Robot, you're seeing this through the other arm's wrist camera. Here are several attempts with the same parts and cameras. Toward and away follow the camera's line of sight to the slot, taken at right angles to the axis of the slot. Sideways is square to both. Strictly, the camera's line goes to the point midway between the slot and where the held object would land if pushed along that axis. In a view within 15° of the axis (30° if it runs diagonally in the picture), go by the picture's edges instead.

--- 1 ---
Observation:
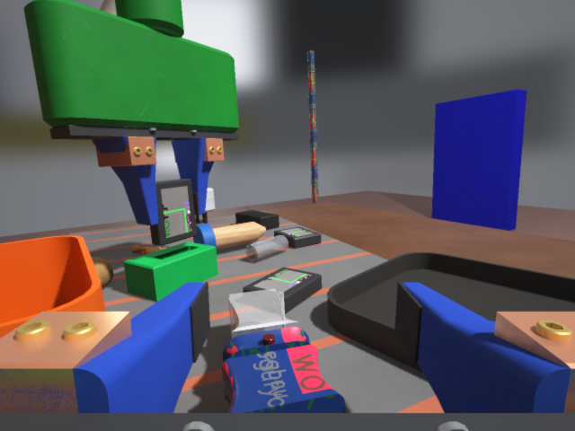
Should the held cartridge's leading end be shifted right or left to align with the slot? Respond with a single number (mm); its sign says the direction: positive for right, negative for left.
0.0
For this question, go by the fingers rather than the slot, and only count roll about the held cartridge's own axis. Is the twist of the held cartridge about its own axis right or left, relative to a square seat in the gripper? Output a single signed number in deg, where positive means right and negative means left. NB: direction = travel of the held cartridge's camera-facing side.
0
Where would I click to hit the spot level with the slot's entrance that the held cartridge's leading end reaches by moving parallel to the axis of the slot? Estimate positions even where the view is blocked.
[176, 252]
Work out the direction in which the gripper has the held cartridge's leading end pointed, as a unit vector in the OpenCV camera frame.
[0.05, 0.98, 0.18]

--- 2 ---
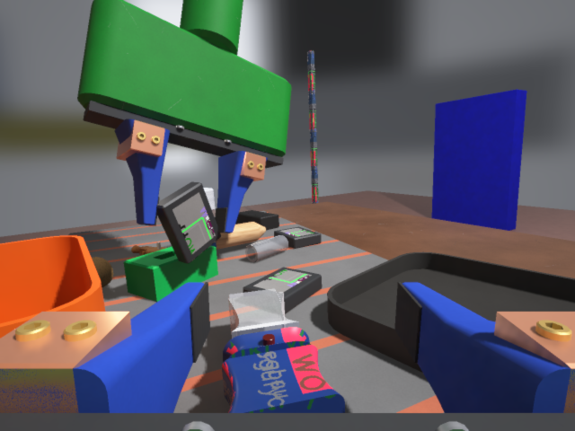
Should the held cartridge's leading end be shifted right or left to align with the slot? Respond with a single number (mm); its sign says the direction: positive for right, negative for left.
-17.2
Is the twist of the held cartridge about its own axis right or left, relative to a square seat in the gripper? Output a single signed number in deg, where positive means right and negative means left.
+22
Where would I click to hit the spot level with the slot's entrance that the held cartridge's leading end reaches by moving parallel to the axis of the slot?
[202, 257]
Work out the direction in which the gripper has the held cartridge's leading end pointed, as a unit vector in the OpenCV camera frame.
[0.21, 0.85, 0.48]

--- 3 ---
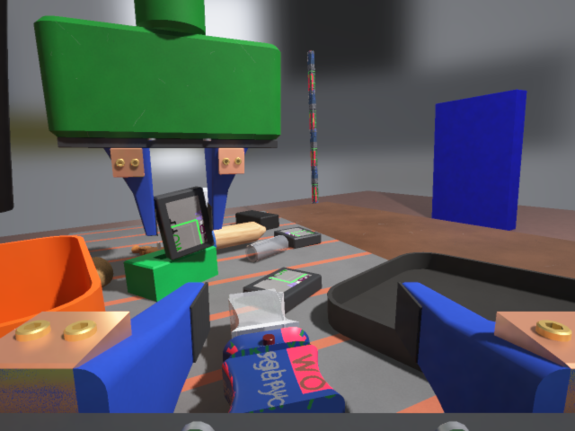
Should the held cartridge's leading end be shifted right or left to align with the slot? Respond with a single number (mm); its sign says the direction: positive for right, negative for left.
-10.2
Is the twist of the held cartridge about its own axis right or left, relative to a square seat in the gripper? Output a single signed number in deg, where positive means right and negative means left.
+17
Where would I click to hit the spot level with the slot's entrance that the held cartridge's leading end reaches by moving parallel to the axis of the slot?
[191, 255]
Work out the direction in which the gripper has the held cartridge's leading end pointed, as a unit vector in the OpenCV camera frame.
[0.14, 0.96, 0.26]

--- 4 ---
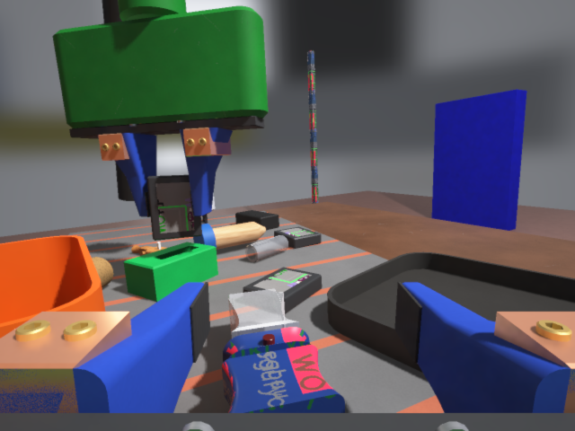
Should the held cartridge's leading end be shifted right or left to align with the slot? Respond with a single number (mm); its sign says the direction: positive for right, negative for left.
-2.0
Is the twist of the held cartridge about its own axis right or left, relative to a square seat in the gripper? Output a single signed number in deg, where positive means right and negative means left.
+29
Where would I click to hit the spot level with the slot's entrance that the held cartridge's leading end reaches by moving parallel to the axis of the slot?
[180, 254]
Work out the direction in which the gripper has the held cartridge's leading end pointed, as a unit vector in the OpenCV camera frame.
[0.03, 0.99, 0.16]

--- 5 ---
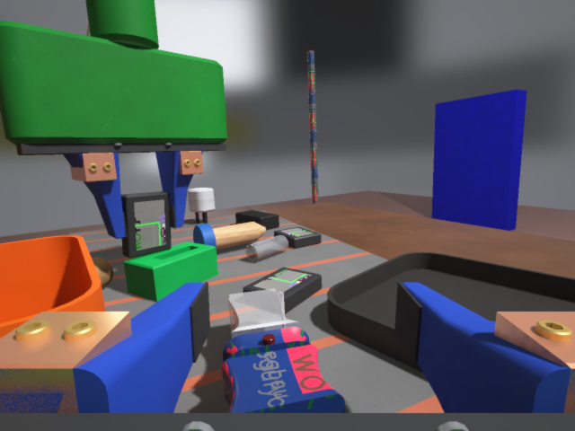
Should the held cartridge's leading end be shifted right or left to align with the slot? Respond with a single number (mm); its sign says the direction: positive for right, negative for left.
+20.2
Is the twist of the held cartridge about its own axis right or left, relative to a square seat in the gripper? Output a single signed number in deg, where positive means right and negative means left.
+8
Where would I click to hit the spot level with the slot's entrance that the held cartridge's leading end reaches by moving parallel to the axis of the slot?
[148, 253]
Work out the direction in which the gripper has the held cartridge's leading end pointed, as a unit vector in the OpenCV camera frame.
[-0.03, 0.98, 0.18]

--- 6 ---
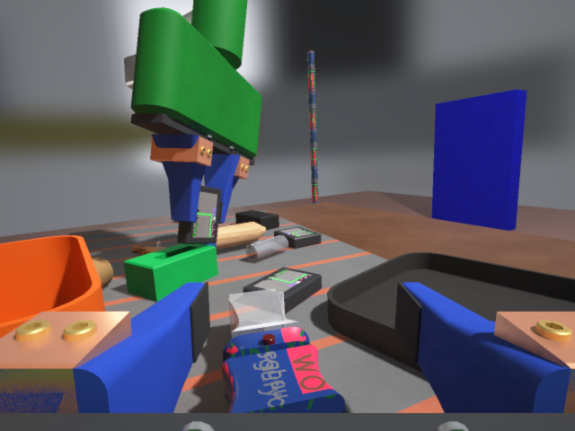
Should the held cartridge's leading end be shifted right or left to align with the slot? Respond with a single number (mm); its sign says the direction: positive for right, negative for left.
-15.9
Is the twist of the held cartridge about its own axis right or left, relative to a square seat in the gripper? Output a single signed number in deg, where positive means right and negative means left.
-11
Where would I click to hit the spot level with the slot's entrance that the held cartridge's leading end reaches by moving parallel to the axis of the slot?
[198, 248]
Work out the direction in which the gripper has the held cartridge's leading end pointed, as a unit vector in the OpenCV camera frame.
[-0.09, 1.00, -0.01]

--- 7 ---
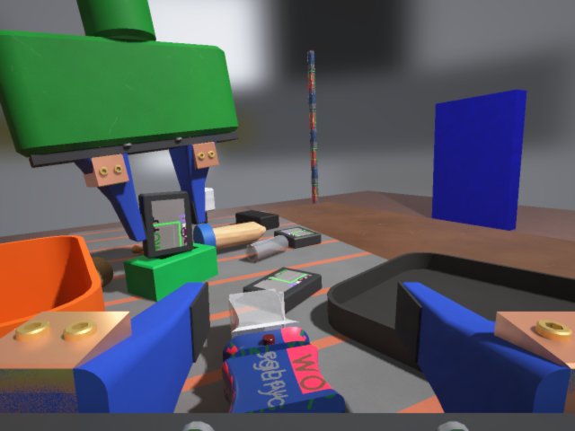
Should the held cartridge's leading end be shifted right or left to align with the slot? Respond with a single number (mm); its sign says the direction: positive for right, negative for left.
+5.4
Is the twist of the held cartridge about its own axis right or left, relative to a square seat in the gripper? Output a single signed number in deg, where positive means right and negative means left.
0
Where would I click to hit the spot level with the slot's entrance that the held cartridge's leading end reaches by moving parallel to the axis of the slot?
[169, 255]
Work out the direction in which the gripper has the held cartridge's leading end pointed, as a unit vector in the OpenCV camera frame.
[0.02, 0.99, 0.15]

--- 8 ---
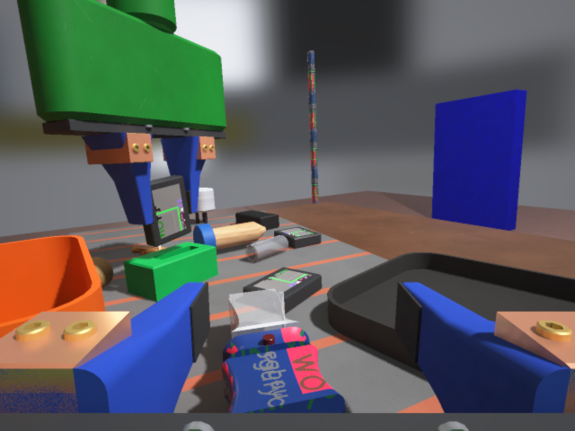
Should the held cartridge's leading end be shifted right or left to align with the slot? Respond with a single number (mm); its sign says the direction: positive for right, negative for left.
+3.5
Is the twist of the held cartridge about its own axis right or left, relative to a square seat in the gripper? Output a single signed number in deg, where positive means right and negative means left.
-8
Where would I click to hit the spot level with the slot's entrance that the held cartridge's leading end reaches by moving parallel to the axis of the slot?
[172, 253]
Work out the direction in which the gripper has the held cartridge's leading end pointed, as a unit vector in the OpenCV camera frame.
[0.06, 0.95, 0.30]
